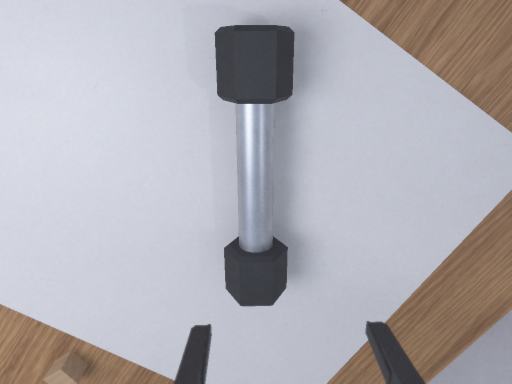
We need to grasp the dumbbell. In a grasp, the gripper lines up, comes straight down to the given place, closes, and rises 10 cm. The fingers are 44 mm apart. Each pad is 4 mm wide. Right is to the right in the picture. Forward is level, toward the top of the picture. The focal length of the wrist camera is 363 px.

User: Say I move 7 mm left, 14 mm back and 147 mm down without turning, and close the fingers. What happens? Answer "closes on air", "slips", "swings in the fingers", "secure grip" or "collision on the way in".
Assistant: secure grip
